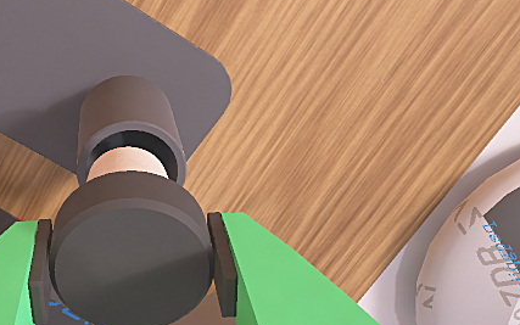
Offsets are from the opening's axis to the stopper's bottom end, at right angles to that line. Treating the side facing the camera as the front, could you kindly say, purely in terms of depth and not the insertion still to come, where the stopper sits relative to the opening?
In front of it
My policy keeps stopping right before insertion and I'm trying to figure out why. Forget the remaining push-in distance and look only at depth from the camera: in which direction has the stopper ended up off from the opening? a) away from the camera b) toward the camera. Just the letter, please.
b
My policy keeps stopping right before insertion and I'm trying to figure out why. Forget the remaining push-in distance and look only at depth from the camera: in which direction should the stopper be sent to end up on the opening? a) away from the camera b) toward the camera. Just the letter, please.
a
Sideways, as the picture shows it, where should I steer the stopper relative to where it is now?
Further right
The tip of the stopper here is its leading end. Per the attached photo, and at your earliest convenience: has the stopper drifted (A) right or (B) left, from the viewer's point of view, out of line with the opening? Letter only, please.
B
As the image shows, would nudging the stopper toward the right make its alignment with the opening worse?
No
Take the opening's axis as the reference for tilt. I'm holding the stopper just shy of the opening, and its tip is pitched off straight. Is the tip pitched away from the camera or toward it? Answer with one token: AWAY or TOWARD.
TOWARD
